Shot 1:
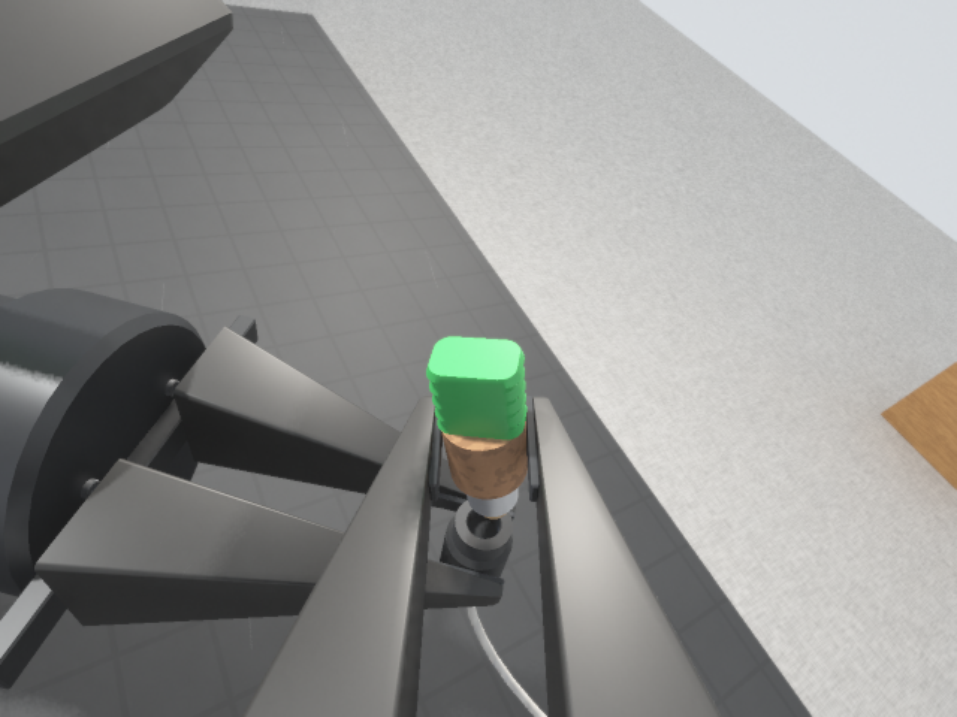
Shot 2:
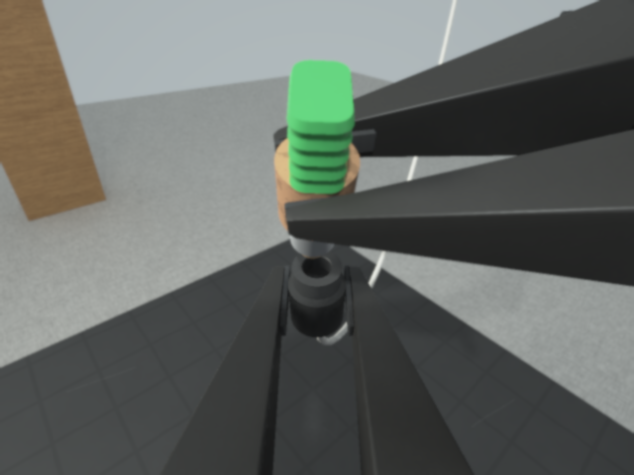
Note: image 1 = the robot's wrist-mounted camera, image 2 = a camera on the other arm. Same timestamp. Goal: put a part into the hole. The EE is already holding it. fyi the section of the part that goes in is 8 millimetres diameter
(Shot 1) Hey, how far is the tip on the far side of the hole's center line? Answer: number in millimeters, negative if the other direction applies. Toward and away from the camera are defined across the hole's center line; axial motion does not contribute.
1.4
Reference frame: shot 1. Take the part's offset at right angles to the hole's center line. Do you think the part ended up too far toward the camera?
No
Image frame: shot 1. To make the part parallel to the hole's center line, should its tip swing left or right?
left
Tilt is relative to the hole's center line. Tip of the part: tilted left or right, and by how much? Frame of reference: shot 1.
Right by 13°
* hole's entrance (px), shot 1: (484, 522)
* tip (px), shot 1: (494, 505)
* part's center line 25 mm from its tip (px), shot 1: (486, 445)
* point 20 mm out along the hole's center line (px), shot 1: (497, 479)
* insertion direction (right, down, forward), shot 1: [-0.15, 0.70, 0.70]
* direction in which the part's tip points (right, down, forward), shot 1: [0.09, 0.71, 0.70]
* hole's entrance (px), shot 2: (316, 266)
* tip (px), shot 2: (312, 247)
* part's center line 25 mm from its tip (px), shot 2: (315, 191)
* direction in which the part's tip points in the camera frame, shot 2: [-0.04, 0.54, 0.84]
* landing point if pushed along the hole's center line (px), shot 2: (312, 263)
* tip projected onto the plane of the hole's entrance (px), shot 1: (489, 519)
